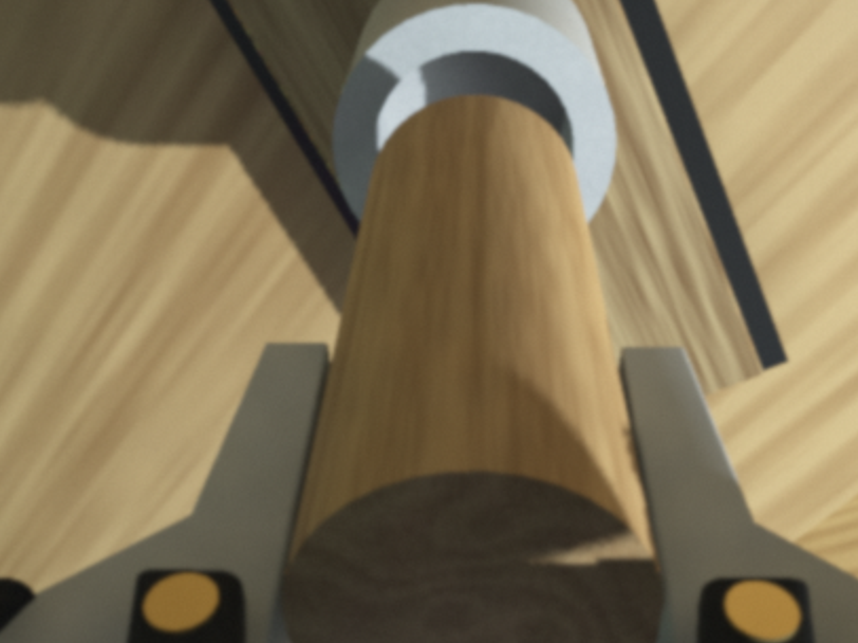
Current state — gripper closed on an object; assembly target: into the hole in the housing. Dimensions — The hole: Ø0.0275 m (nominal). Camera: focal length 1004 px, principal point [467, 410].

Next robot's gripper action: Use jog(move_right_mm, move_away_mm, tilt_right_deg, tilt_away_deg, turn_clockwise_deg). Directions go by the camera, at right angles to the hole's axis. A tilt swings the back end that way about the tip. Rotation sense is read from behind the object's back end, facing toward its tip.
jog(-0.1, 0.1, 0, 0, 0)
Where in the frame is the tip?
[473, 198]
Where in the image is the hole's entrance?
[474, 152]
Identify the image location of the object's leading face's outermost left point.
[369, 196]
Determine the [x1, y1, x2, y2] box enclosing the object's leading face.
[370, 94, 578, 290]
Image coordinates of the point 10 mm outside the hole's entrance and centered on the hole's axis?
[473, 181]
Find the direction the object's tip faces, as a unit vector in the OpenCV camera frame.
[0.01, -0.58, 0.81]
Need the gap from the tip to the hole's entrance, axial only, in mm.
15.5 mm
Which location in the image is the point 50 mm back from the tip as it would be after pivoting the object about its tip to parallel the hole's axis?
[469, 442]
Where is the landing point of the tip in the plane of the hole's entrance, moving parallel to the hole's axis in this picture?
[474, 151]
